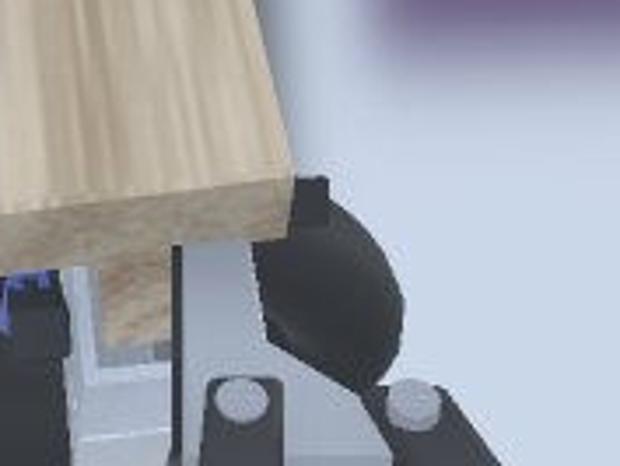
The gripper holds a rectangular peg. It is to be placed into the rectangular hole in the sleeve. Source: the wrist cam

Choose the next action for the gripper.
Tilt the rectangular peg's tail end 5° right, pivoting on its leading end. Shift the rectangular peg 1 mm away from the camera. Then push it straight in.
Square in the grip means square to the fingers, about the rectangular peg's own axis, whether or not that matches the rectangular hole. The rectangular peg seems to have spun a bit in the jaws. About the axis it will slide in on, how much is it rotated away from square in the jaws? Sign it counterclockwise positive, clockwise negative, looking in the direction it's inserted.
8°
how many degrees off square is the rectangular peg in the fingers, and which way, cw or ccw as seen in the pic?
8° ccw
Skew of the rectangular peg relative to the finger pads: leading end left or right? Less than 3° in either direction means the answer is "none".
none
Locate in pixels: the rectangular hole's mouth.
(125, 279)
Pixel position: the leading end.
(128, 262)
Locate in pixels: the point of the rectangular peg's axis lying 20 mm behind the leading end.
(123, 191)
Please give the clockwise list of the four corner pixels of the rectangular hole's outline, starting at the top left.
(79, 203), (150, 197), (174, 361), (97, 369)
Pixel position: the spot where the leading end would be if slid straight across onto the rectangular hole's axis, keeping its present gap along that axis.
(128, 257)
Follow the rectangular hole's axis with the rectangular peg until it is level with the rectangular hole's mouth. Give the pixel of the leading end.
(124, 284)
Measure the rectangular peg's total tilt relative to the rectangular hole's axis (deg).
6
